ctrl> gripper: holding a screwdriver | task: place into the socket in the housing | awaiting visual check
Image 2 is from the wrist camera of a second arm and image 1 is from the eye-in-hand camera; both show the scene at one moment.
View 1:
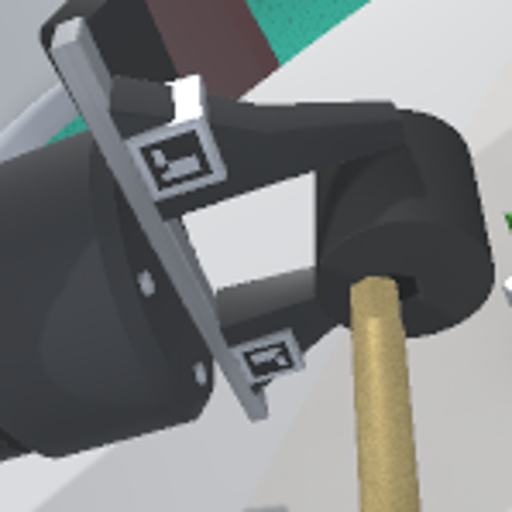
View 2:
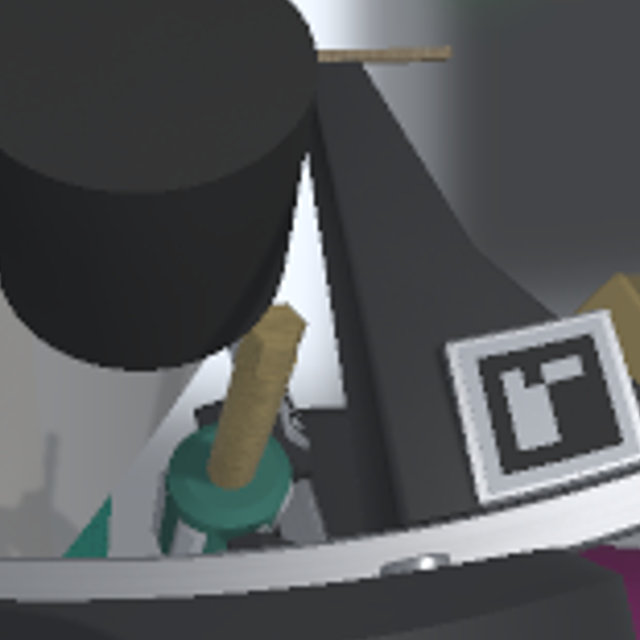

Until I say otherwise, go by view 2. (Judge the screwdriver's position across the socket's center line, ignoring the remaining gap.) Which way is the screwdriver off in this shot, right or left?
It's off to the right.

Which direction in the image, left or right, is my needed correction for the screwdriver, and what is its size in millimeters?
Left, 21.6 mm

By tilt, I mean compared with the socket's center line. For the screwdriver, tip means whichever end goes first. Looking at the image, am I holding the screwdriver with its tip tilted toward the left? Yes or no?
No

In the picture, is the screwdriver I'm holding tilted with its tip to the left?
No

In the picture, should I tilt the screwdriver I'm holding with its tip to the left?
Yes
